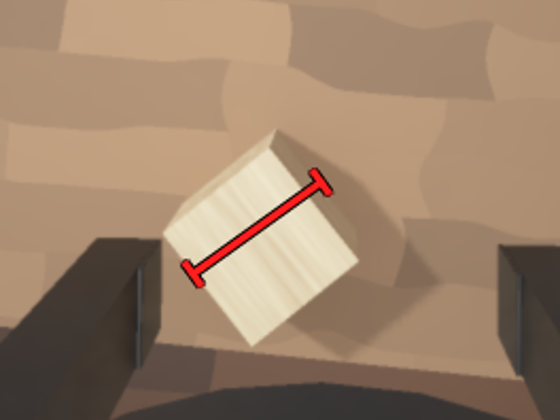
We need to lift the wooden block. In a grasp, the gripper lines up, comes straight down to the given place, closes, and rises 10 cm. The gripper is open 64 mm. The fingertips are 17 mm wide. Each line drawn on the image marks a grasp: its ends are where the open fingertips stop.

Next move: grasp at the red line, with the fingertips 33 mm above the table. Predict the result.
It's held firmly, and lifts cleanly.
